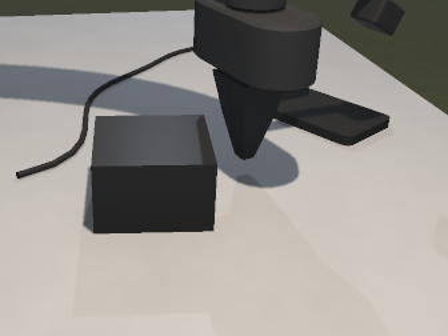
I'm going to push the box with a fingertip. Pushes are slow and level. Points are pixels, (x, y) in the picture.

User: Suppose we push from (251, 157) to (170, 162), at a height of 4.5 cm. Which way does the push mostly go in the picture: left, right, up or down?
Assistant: left

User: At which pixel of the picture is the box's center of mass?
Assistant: (152, 171)

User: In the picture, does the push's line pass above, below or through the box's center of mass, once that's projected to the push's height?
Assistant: Below it

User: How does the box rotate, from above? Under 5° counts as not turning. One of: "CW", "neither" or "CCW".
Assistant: CW
